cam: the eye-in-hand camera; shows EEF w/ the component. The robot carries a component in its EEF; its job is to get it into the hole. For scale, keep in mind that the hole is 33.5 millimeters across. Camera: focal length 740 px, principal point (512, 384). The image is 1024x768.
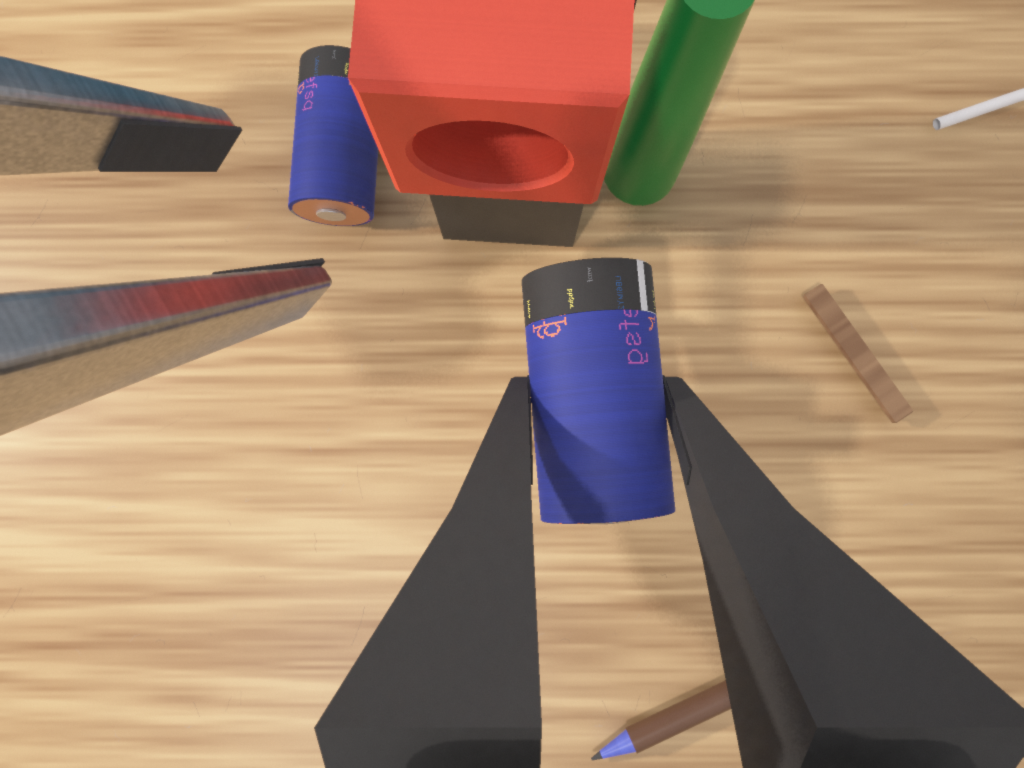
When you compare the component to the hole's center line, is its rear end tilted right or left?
Right

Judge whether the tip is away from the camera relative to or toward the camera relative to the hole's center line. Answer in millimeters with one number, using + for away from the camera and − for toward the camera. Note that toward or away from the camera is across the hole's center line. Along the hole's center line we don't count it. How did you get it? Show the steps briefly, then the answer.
Tip at (585, 274), hole at (489, 159)
Gap along the axis ≈ 15.4 mm
Pushed straight in, it lands at (589, 215)
Its miss has a component of 49.5 px away from the camera
Scale that way ≈ 1.58 px/mm
Offset = 49.5 / 1.58 = 31.3 mm
Answer: 31.3

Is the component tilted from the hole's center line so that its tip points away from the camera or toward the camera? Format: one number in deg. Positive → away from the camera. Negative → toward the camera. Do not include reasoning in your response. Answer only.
-1
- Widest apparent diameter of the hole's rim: 156 px
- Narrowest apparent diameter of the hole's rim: 64 px
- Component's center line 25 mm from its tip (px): (594, 371)
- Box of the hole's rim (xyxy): [411, 123, 567, 189]
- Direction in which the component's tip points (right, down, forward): [-0.08, -0.99, 0.09]
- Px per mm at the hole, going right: 4.6
